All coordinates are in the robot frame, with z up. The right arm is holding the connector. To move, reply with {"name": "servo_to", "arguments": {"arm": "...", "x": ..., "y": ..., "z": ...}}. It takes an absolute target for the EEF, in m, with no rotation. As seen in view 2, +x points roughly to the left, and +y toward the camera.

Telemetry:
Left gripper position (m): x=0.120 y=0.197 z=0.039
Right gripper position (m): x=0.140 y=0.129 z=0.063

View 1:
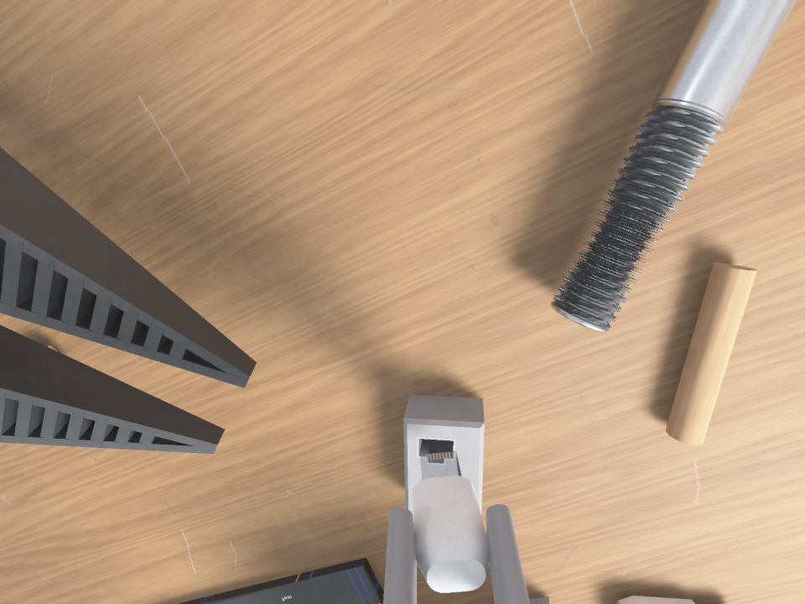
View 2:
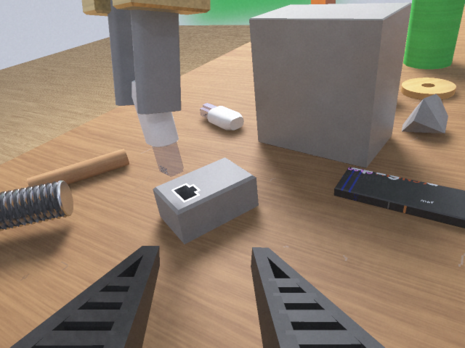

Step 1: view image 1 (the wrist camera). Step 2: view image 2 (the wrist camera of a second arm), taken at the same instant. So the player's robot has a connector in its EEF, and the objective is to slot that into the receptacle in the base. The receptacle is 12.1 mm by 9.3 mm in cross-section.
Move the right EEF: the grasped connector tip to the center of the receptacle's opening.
{"name": "servo_to", "arguments": {"arm": "right", "x": 0.136, "y": 0.129, "z": 0.050}}
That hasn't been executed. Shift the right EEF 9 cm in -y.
{"name": "servo_to", "arguments": {"arm": "right", "x": 0.140, "y": 0.039, "z": 0.063}}
